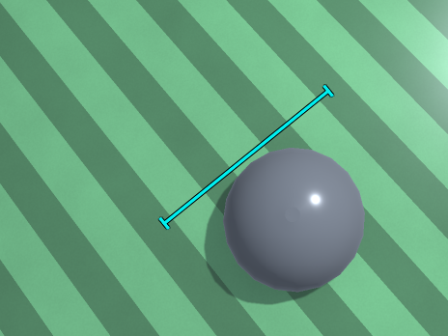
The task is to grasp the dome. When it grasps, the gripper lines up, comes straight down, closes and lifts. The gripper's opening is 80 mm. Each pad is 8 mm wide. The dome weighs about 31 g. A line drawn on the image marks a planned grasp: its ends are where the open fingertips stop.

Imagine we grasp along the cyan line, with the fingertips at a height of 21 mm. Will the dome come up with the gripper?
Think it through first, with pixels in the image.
Open fingertips: [164, 223] and [328, 90]
Way in: clear.
Between the pads: nothing. They close 5 mm to the side of it.
Answer: No
